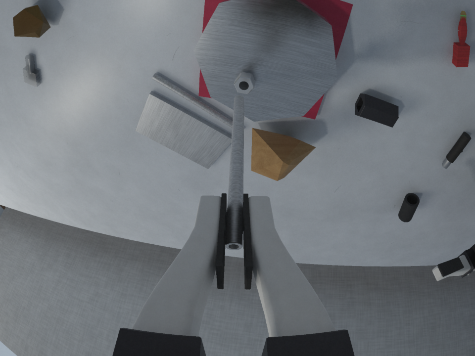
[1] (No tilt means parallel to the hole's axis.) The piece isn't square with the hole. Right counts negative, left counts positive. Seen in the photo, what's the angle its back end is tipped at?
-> -8.1°
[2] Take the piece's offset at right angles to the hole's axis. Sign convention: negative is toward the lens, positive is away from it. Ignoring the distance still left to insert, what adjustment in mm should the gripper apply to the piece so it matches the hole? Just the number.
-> -1.2
